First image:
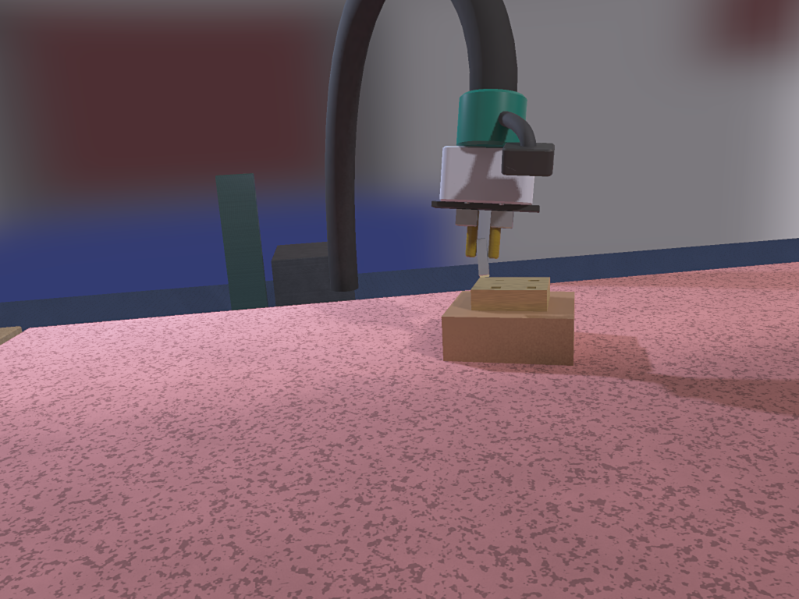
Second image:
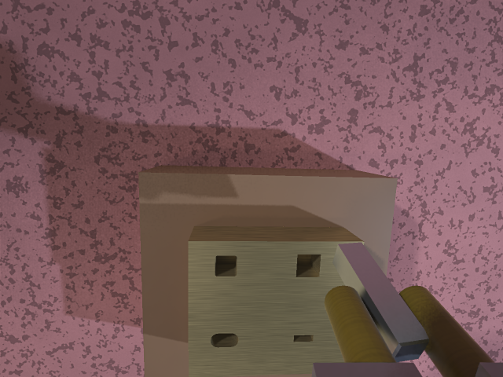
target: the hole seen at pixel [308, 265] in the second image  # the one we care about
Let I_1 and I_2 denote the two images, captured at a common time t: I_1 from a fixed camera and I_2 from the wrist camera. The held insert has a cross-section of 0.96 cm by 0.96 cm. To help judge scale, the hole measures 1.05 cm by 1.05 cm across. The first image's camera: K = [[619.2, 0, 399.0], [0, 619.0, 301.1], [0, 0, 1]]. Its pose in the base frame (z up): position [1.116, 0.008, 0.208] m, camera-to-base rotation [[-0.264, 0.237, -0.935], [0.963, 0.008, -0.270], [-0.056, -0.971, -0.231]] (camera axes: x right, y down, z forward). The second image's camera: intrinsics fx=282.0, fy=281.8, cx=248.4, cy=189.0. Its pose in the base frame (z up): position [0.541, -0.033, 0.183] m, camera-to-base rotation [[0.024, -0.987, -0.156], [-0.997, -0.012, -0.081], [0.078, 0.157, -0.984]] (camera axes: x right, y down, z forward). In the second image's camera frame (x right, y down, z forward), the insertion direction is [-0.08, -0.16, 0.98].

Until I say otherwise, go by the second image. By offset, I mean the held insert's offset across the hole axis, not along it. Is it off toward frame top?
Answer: Yes

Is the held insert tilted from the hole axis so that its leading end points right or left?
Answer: left

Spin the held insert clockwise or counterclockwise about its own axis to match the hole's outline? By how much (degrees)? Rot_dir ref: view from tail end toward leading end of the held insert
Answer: clockwise, 1.8°

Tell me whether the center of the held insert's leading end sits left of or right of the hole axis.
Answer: right

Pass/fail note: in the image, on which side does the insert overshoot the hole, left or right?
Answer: Right

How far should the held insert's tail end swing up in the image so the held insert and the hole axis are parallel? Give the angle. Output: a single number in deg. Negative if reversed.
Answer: 23.0

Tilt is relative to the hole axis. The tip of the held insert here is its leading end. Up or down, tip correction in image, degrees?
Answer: Down 23.0°
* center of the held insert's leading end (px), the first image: (484, 276)
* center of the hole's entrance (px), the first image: (495, 287)
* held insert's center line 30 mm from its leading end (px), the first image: (482, 247)
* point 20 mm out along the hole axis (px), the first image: (495, 268)
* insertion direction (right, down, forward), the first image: [0.06, 0.97, 0.23]
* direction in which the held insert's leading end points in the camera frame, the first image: [0.05, 0.98, -0.18]
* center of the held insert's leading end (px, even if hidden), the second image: (346, 251)
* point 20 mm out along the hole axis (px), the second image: (323, 288)
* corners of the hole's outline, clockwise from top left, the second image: (297, 254), (320, 254), (319, 277), (296, 277)
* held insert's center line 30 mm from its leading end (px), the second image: (391, 323)
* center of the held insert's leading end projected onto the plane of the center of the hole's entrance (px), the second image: (332, 238)
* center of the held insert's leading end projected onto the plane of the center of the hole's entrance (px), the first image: (484, 290)
